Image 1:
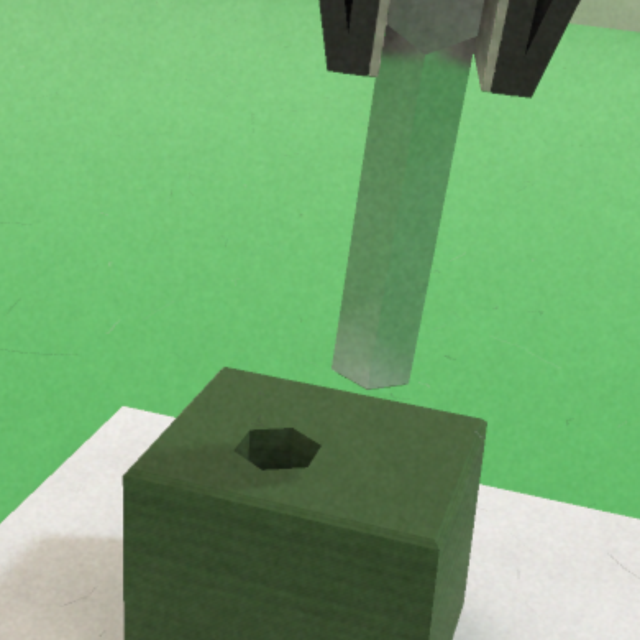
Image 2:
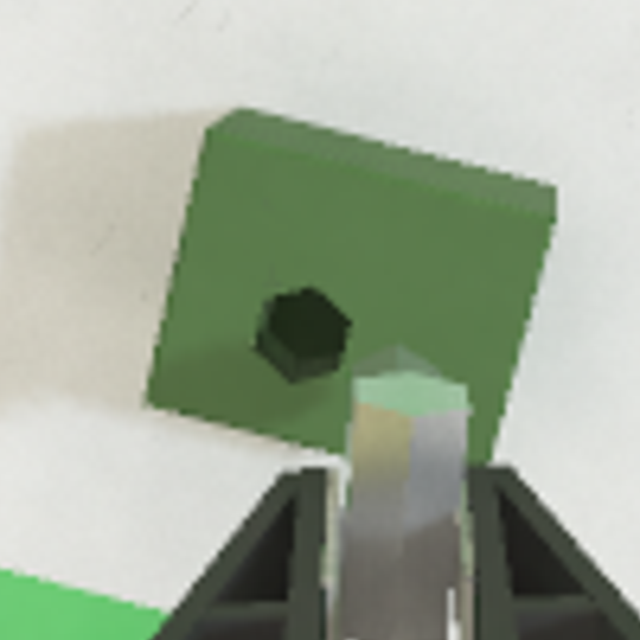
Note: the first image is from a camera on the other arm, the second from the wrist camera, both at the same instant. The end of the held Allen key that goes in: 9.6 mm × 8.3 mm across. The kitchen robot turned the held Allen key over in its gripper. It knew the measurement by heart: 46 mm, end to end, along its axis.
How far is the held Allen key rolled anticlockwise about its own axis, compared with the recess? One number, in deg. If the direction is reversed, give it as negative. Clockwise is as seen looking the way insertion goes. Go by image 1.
10

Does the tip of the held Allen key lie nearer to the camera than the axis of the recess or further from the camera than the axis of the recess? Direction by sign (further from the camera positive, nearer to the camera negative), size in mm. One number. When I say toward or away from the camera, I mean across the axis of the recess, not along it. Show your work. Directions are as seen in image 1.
Tip at (371, 368), recess at (277, 448)
Gap along the axis ≈ 12.5 mm
Pushed straight in, it lands at (363, 468)
Its miss has a component of 14.1 px nearer to the camera
Scale that way ≈ 4.61 px/mm
Offset = 14.1 / 4.61 = 3.1 mm
Answer: -3.1

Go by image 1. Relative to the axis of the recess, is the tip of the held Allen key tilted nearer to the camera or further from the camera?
further

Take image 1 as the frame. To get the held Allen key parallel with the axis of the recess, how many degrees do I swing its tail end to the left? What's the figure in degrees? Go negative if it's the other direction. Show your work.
Tip at (371, 368)
30 mm back along its center line: (416, 107)
If it were straight, that would be at (395, 92)
The difference has a component of 20.6 px to the right
At about 10.41 px/mm, that's 20.6 / 10.41 = 2.0 mm
Its tail end leans asin(2.0 / 30) = 4° that way, so its tip points to the left
Answer: 4
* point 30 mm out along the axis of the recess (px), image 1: (290, 198)
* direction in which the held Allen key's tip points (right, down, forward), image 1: [-0.11, 0.86, 0.50]
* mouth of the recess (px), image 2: (302, 335)
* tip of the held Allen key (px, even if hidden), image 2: (393, 389)
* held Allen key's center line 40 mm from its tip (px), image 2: (397, 563)
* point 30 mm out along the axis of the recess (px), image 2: (266, 397)
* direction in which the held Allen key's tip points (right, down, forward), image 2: [0.02, -0.36, 0.93]
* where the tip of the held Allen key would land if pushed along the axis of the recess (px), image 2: (401, 364)

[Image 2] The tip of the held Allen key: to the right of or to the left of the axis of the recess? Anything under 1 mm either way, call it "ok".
right
